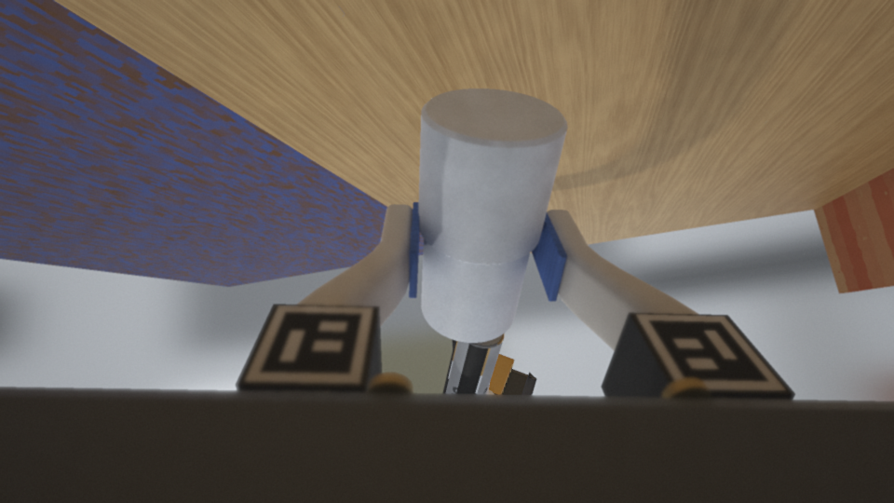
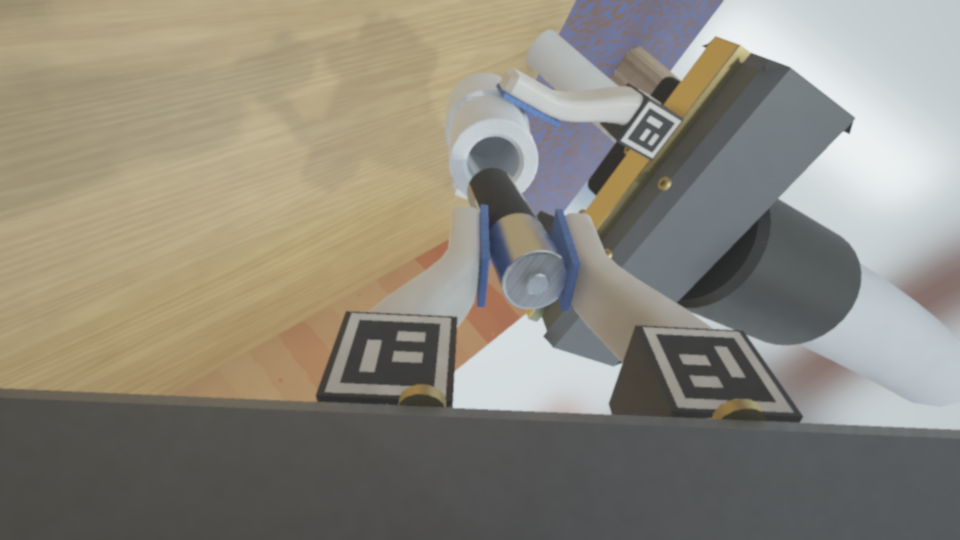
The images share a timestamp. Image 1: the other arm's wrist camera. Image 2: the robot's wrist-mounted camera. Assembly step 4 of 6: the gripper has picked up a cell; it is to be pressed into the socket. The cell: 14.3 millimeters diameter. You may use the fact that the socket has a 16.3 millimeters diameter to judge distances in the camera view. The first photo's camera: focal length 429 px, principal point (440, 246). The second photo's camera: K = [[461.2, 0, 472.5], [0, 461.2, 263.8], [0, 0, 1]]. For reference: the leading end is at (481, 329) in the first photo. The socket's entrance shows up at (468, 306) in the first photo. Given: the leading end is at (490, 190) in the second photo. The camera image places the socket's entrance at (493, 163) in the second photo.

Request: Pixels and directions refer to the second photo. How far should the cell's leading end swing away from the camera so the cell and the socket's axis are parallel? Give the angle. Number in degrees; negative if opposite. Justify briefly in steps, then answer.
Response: If it were straight, the cell would be seen about 25° from end-on
It's seen about 24° from end-on
Its rear end leans 25 - 24 = 1° towards the camera, so its leading end points away from the camera
Answer: -1
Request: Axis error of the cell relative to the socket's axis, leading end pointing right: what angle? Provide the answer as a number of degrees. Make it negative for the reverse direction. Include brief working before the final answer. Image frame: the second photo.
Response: Leading end at (490, 190)
50 mm back along its center line: (536, 281)
If it were straight, that would be at (508, 292)
The difference has a component of 29.7 px right
At about 4.91 px/mm, that's 29.7 / 4.91 = 6.0 mm
Its rear end leans asin(6.0 / 50) = 7° that way, so its leading end points left
Answer: -7
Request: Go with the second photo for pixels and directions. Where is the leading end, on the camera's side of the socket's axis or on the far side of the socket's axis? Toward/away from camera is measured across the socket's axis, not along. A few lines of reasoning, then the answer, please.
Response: The second photo: leading end at (490, 190), socket at (493, 163)
The first photo: leading end at (481, 329), socket at (468, 306)
Let g be the gap along the axis, d the offset away from the second photo's camera, and s the offset to the right in the second photo
s ≈ -2.4 mm
In the second photo it looks 7.4 mm out along the axis: 0.37 g + 0.93 d + 0.02 s = 7.4
In the first photo it looks 6.4 mm out along the axis: 0.7 g + 0.37 d + 0.62 s = 6.4
Solving: g = 8.9 mm, d = 4.5 mm
Answer: Far side
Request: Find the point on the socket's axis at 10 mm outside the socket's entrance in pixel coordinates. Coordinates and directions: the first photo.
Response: (464, 328)
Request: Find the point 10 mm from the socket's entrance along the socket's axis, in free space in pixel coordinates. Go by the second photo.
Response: (496, 176)
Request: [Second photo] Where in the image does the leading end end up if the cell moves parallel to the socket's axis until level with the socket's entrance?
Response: (488, 178)
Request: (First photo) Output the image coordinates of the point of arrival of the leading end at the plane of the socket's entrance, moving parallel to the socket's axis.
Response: (485, 309)
